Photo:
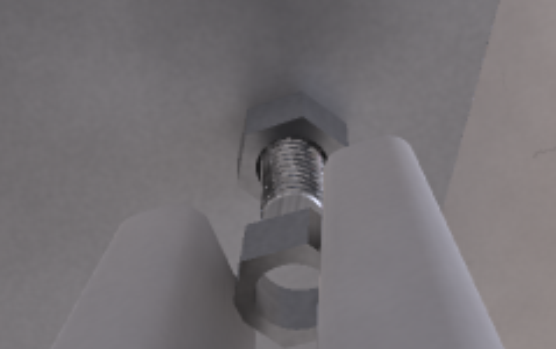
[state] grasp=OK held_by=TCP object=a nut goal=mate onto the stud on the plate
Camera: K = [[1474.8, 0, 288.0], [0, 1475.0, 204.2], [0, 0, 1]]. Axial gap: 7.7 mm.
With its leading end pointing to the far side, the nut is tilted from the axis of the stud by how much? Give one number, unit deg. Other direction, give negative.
-3
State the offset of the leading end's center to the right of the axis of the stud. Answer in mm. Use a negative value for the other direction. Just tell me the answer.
0.3
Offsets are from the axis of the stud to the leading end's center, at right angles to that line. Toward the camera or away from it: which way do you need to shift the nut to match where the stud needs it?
Away
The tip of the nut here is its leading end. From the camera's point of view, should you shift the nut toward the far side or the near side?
The far side
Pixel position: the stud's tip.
(293, 220)
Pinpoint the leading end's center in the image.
(298, 258)
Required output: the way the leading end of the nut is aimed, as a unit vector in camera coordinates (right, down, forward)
[0.05, -0.59, 0.81]
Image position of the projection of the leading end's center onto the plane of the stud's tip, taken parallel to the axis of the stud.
(297, 207)
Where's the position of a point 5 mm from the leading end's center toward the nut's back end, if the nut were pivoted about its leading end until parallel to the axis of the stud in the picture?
(299, 294)
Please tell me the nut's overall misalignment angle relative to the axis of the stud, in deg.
5°
